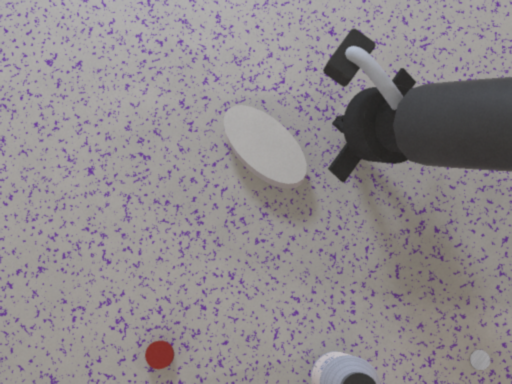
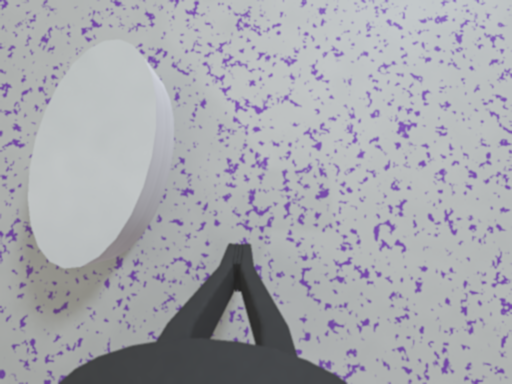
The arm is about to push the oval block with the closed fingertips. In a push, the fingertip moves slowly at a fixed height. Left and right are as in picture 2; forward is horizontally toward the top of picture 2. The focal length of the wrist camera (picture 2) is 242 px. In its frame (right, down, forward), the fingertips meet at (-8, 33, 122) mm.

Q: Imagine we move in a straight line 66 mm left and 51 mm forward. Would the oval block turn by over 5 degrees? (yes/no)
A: no

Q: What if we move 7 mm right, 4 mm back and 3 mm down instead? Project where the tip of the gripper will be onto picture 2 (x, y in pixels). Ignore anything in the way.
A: (253, 265)
